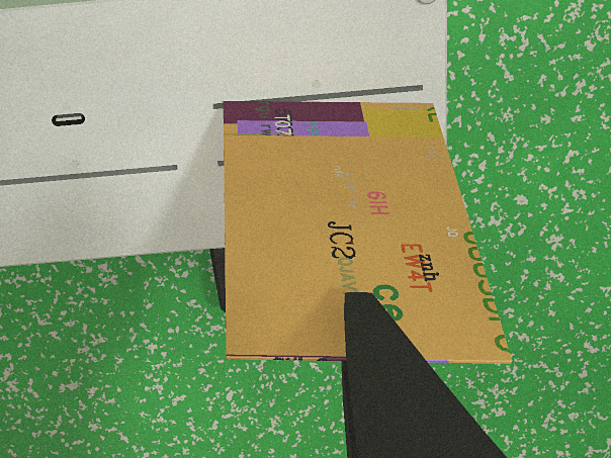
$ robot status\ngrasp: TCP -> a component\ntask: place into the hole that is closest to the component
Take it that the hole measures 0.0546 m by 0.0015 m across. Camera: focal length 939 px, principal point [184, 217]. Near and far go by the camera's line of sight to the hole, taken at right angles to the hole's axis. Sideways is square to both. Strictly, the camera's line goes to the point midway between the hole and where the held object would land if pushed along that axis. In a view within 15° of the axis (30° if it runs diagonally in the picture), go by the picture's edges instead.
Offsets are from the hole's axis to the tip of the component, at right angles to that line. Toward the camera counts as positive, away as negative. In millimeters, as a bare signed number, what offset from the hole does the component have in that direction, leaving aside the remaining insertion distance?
-2.1

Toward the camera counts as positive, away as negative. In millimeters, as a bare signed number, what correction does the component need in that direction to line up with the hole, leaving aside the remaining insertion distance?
2.1

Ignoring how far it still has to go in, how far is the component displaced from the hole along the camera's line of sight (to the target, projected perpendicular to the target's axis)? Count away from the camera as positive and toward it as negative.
+2.1 mm

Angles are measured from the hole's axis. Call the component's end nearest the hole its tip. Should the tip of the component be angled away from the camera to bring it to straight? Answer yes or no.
yes

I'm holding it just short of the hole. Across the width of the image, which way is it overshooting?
To the right.

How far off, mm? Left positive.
-1.5 mm

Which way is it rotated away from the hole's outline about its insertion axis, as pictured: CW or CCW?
CW

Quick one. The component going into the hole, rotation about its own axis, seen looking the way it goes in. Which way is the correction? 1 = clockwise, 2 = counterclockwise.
2

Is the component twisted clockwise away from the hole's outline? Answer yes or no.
Yes

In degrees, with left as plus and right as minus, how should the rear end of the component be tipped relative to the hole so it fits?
-12.0°

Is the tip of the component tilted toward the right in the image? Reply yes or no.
yes

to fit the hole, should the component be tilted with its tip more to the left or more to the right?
left
